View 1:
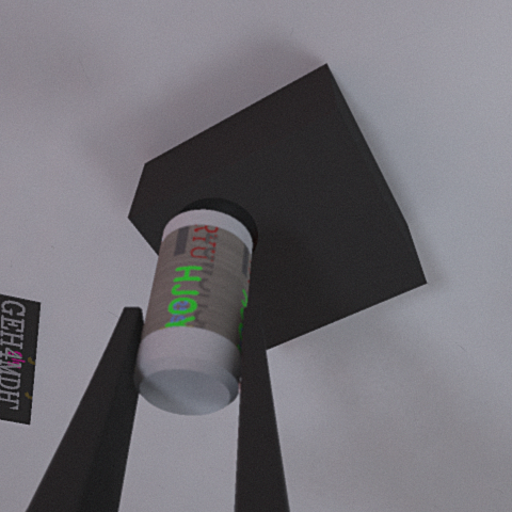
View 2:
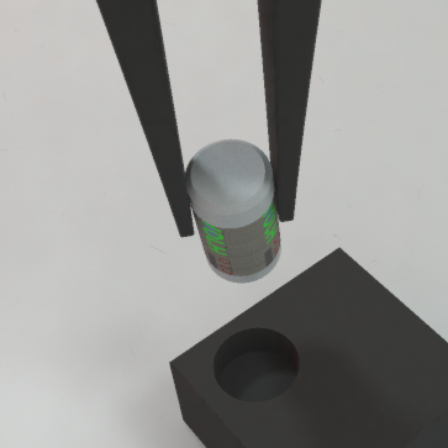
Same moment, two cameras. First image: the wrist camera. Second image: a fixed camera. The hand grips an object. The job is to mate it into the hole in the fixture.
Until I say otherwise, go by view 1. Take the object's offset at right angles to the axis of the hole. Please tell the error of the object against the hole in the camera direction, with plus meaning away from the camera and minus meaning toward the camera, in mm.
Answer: -21.7 mm
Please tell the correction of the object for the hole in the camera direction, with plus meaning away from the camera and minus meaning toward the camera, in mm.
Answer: +21.7 mm
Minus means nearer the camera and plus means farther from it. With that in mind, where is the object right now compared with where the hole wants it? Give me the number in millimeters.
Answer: -21.7 mm
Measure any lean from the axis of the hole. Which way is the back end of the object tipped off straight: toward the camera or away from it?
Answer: The back end is tipped away from the camera.
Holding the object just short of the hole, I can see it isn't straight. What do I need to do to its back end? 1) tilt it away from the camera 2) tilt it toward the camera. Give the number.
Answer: 2
